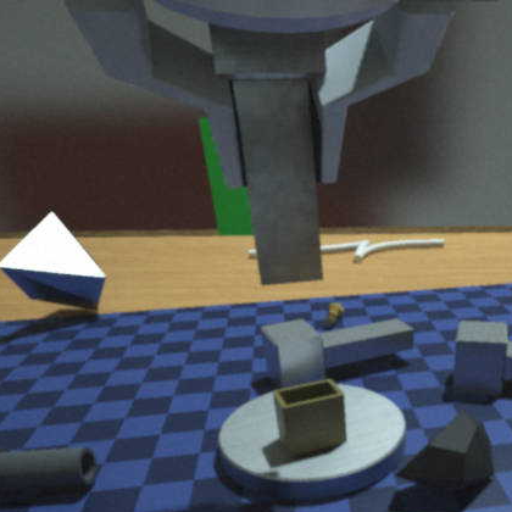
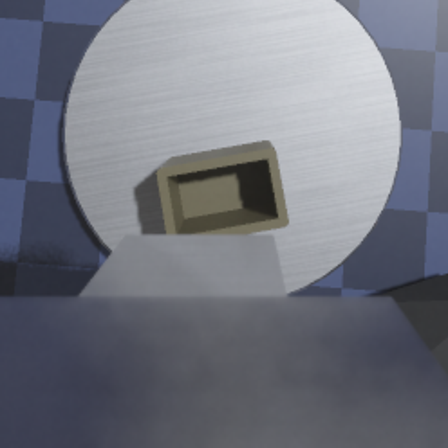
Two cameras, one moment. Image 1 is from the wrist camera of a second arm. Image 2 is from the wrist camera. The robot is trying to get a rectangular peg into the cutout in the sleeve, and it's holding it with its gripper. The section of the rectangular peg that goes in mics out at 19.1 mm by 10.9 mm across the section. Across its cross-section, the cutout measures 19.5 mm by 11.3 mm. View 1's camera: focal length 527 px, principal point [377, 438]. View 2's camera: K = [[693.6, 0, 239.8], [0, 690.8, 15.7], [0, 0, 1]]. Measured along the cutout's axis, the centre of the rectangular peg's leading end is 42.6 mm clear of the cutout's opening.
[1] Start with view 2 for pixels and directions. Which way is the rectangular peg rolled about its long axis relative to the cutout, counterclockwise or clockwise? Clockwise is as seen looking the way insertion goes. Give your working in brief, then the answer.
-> Across its leading end, its midline runs from [124, 278] to [273, 278]
Matched to the cutout, that would run from [125, 292] to [272, 265]
So it's rolled about 10° clockwise
=> clockwise
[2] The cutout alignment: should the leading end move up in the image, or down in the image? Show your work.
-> Leading end at [199, 278], cutout at [222, 197]
Gap along the axis ≈ 42.6 mm
Pushed straight in, it lands at [212, 215]
Its miss has a component of 18.3 px down in the image
Scale that way ≈ 5.39 px/mm
Offset = 18.3 / 5.39 = 3.4 mm
=> up
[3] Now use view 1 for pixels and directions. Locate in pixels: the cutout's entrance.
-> [308, 392]
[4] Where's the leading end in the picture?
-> [290, 278]
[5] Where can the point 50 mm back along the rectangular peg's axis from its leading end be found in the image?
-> [269, 89]
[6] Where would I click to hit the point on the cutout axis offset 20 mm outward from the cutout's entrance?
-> [302, 341]
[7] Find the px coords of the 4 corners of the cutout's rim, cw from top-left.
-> [278, 391], [328, 381], [338, 393], [286, 405]
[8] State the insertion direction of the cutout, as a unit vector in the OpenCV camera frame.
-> [0.02, 0.85, 0.53]
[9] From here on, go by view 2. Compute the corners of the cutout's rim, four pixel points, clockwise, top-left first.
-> [166, 176], [268, 158], [278, 218], [176, 236]
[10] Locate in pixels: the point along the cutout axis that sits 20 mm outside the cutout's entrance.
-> [219, 217]
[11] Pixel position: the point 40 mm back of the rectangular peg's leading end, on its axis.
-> [165, 437]
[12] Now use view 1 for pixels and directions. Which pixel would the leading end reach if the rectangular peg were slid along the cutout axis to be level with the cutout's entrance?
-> [304, 397]
